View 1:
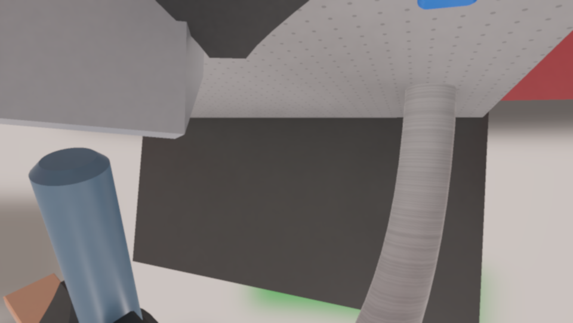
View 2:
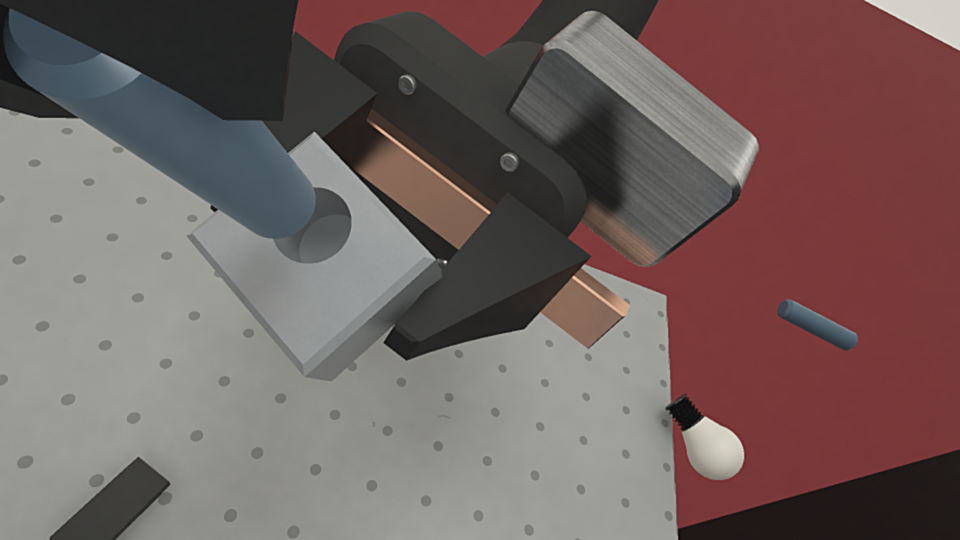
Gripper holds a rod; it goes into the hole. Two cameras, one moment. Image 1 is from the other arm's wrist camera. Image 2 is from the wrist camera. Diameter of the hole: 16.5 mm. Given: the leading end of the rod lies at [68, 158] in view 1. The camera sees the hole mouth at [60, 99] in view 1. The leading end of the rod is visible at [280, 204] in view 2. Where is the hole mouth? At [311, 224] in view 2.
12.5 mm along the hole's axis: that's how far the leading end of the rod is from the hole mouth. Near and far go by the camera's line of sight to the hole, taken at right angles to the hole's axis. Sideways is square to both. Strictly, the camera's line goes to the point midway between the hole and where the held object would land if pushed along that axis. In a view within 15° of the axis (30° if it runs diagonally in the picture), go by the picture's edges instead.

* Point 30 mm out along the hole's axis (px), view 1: [81, 233]
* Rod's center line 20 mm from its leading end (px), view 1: [90, 237]
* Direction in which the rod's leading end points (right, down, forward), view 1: [0.07, -0.88, -0.47]
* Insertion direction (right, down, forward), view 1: [0.16, -0.88, -0.45]
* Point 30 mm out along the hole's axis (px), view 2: [248, 160]
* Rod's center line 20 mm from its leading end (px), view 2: [236, 164]
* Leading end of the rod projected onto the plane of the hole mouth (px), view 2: [303, 226]
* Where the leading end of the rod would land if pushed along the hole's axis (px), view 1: [58, 96]

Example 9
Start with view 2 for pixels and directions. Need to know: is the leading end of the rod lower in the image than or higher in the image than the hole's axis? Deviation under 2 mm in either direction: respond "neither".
neither

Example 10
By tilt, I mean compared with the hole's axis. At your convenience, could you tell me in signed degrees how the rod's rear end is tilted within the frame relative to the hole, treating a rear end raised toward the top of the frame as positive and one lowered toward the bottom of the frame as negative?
-4°

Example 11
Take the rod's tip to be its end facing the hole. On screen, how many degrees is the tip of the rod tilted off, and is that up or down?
4°, up

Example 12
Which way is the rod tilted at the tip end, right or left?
Left

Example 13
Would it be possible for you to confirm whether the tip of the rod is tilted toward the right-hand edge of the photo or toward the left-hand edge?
It is tilted toward the left-hand edge.
